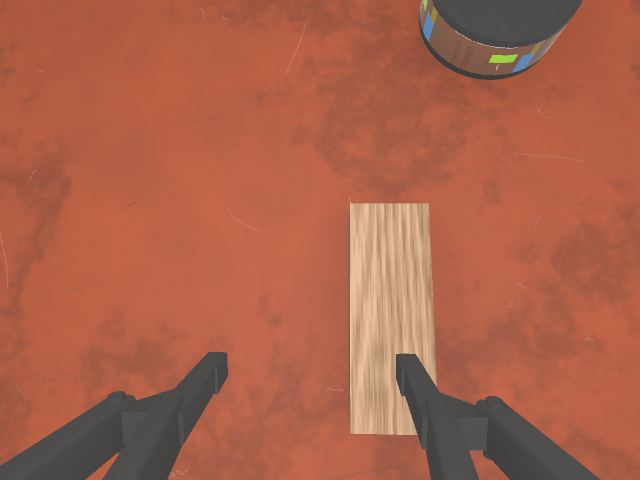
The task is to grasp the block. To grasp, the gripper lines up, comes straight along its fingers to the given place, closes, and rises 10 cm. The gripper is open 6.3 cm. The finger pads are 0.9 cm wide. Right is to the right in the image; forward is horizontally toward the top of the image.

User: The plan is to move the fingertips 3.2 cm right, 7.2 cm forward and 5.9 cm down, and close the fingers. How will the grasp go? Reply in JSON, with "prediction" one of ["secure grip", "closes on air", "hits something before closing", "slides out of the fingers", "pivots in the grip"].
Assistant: {"prediction": "secure grip"}
